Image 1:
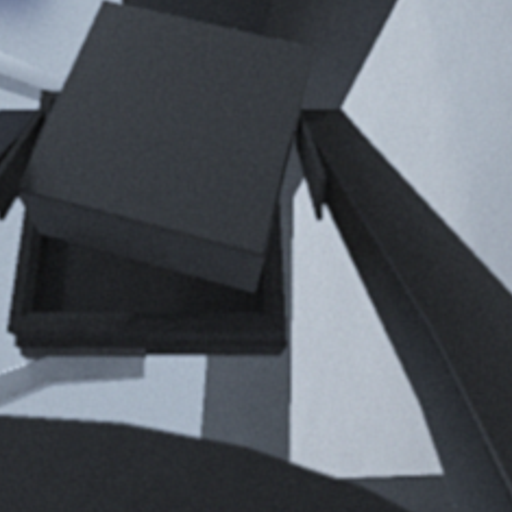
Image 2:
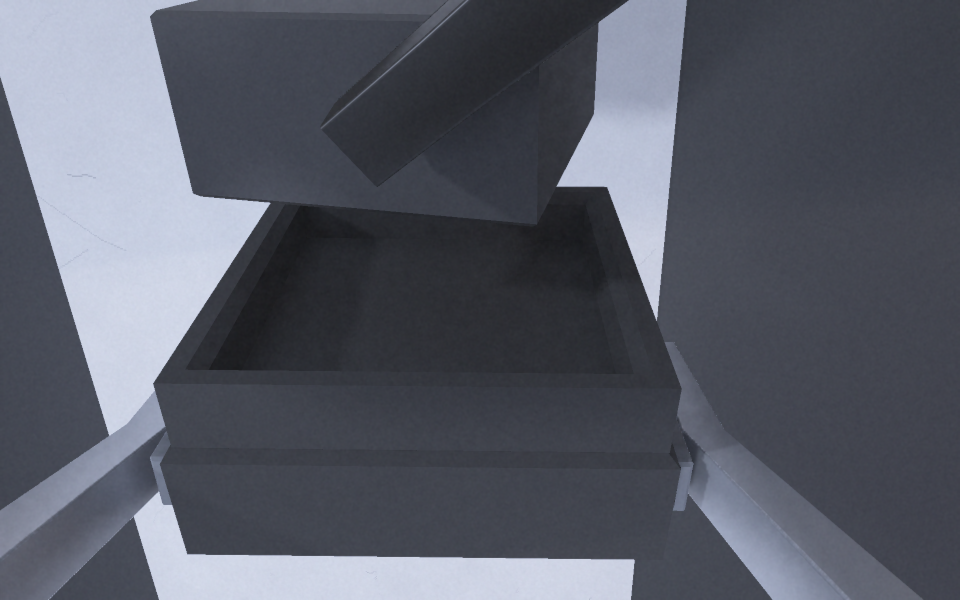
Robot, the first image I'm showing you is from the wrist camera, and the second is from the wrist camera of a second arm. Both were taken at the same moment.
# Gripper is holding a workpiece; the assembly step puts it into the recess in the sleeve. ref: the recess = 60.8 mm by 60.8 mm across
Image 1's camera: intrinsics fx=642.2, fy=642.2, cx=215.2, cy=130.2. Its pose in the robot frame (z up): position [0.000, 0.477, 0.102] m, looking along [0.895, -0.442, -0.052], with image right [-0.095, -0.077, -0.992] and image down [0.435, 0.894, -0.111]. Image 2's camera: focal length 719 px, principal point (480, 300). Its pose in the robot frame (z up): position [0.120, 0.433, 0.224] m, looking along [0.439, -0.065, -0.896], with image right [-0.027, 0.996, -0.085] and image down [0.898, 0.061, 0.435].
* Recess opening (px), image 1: (152, 200)
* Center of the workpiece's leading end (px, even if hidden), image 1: (178, 166)
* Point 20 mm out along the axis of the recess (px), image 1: (146, 171)
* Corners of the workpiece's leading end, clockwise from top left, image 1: (116, 63), (297, 106), (252, 289), (44, 232)
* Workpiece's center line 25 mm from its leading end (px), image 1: (175, 117)
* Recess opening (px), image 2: (434, 261)
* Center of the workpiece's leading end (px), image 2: (418, 152)
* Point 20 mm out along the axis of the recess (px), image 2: (430, 152)
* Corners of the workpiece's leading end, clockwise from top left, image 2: (200, 196), (345, 106), (589, 118), (532, 226)
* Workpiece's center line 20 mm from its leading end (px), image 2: (409, 31)
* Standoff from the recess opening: 0.0172 m
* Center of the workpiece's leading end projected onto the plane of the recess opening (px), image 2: (422, 242)
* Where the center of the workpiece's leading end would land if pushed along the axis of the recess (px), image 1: (180, 191)

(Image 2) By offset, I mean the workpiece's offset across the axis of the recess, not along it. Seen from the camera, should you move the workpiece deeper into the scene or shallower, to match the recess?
Shallower

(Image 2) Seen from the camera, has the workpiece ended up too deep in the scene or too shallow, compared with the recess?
Too deep

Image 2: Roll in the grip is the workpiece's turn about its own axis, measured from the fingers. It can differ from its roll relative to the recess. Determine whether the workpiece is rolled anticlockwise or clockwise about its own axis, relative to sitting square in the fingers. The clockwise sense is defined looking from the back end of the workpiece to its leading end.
Clockwise

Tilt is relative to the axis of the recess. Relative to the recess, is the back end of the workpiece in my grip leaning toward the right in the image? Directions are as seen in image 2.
No

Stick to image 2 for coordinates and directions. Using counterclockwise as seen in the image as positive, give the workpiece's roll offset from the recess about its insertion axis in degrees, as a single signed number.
-15.3

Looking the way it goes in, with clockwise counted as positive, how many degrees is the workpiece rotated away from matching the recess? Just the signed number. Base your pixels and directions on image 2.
+15.3

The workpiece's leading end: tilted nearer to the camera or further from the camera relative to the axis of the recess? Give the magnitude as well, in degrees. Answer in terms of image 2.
Nearer, 1.0°
